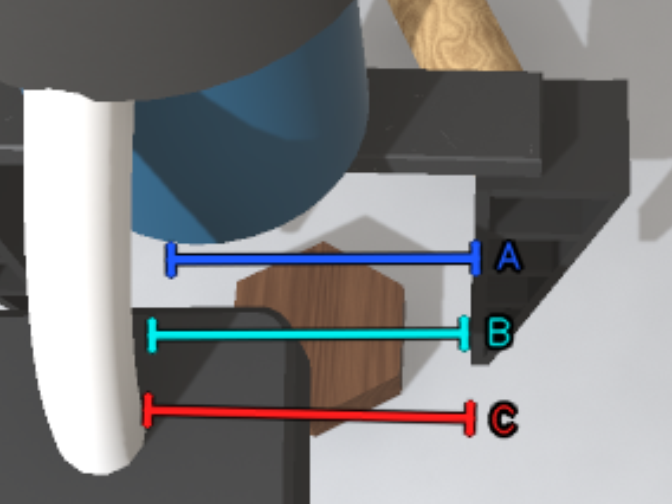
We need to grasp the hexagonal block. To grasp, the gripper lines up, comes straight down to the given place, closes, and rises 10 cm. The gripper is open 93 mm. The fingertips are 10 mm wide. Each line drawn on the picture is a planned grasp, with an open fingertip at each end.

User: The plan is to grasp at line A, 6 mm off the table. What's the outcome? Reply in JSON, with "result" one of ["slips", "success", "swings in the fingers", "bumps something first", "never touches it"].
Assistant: {"result": "slips"}
